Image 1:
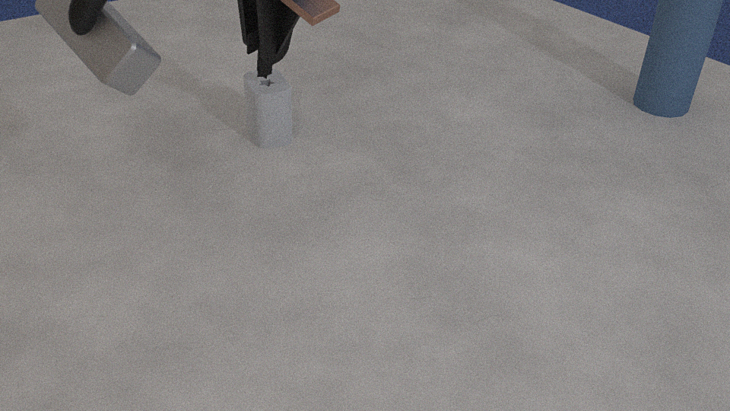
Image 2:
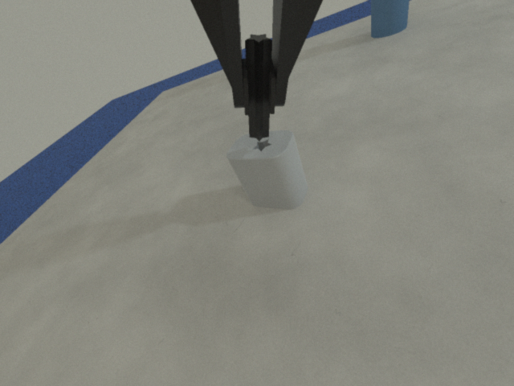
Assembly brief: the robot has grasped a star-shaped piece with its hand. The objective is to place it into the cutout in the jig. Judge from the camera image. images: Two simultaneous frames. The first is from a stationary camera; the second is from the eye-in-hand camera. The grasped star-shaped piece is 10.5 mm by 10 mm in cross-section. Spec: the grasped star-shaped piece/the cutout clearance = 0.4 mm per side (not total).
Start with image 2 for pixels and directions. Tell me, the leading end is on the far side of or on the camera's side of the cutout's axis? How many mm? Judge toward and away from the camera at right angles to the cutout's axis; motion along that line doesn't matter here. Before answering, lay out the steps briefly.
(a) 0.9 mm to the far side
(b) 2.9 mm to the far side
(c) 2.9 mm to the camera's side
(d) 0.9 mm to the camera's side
Image 2: leading end at [259, 135], cutout at [262, 145]
Image 1: leading end at [263, 74], cutout at [266, 82]
Let g be the gap along the axis, d the offset away from image 2's camera, and s the offset to the right in image 2
s ≈ 0.3 mm
In image 2 it looks 5.2 mm out along the axis: 0.87 g + 0.49 d = 5.2
In image 1 it looks -1.7 mm across the axis (right is positive): 0.66 d + 0.75 s = -1.7
Solving: g = 7.6 mm, d = -2.9 mm
=> c

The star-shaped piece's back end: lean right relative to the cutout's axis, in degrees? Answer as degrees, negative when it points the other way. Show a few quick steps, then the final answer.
Leading end at [259, 135]
30 mm back along its center line: [258, 79]
If it were straight, that would be at [237, 79]
The difference has a component of 19.6 px right
At about 2.26 px/mm, that's 19.6 / 2.26 = 8.7 mm
Its back end leans asin(8.7 / 30) = 17° that way, so its leading end points left
=> +17

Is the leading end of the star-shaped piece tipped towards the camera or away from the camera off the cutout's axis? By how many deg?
12° away
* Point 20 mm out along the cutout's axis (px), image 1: [265, 55]
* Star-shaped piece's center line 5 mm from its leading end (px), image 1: [263, 68]
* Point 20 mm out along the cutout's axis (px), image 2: [249, 113]
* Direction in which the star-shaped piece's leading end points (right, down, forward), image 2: [0.01, 0.62, 0.78]
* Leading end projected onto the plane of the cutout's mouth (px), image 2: [263, 147]
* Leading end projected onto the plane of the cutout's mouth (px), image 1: [264, 84]

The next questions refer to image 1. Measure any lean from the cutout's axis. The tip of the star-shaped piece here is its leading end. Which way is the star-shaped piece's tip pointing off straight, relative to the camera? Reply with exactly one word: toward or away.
away

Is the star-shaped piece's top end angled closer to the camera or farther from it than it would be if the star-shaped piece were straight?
It's angled closer to the camera.

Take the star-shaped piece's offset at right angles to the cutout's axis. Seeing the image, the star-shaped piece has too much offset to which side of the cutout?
The left

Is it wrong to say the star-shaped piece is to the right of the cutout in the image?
Yes
